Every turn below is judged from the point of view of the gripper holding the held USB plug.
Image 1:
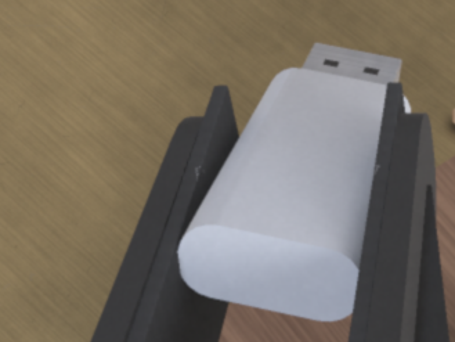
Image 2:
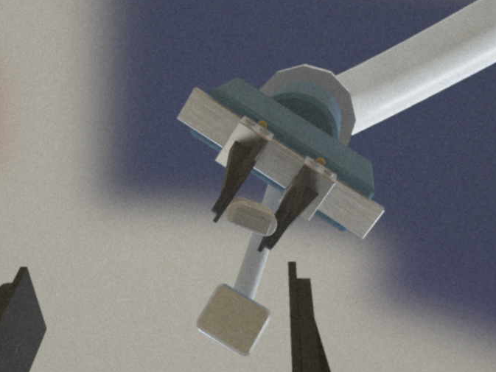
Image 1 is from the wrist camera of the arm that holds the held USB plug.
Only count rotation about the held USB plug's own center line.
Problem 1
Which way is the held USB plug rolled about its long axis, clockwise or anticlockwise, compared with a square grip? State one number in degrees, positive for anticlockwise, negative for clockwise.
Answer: -13
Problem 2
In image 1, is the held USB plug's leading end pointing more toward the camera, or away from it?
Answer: away
